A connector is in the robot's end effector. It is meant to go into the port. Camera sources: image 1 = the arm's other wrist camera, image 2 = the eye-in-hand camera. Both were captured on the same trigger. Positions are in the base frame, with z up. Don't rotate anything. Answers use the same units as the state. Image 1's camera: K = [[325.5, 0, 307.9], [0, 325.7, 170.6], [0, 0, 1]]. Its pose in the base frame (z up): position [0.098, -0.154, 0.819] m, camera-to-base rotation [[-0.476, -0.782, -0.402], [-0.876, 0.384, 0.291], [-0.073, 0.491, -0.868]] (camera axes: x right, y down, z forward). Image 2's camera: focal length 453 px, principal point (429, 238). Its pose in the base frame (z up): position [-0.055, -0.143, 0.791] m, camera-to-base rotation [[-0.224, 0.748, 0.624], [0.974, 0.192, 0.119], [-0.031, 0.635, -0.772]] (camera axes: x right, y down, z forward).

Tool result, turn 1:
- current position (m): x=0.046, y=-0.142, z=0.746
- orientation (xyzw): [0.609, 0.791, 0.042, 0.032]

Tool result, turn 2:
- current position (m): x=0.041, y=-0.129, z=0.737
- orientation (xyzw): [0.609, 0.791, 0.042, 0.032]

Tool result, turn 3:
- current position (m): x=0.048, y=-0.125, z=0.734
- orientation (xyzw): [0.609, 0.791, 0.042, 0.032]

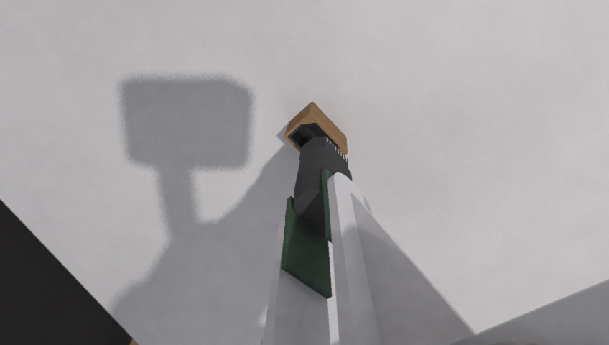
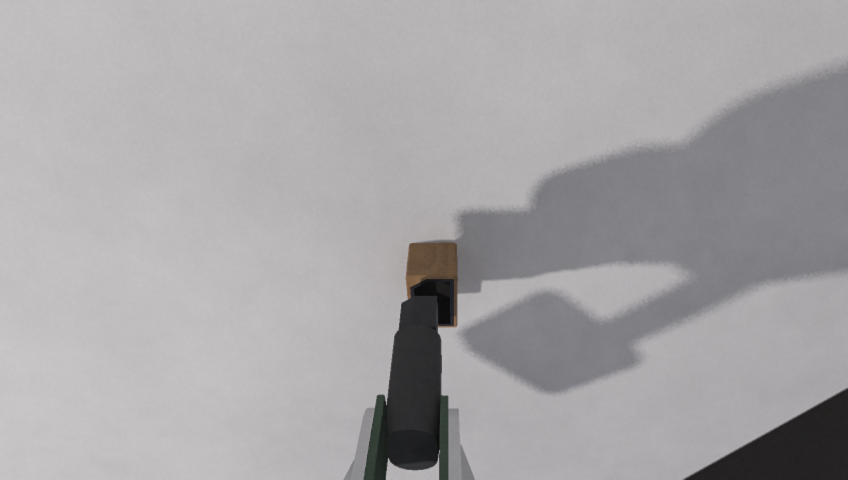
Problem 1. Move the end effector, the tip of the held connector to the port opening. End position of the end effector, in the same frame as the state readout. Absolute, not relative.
x=0.051, y=-0.121, z=0.725

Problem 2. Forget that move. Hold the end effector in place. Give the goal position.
x=0.048, y=-0.125, z=0.734

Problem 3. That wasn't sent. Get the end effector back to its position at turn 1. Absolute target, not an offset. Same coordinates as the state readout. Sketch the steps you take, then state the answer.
Now at x=0.048, y=-0.125, z=0.734
Move by x=-0.002, y=-0.017, z=0.012
x: 0.048 - 0.002 = 0.046
y: -0.125 - 0.017 = -0.142
z: 0.734 + 0.012 = 0.746
Final answer: x=0.046, y=-0.142, z=0.746
